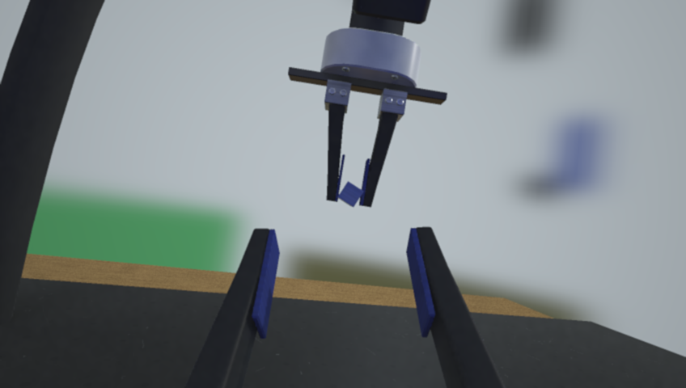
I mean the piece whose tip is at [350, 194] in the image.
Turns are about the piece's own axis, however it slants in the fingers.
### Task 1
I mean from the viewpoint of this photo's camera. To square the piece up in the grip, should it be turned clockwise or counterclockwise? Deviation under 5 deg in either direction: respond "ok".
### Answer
Counterclockwise
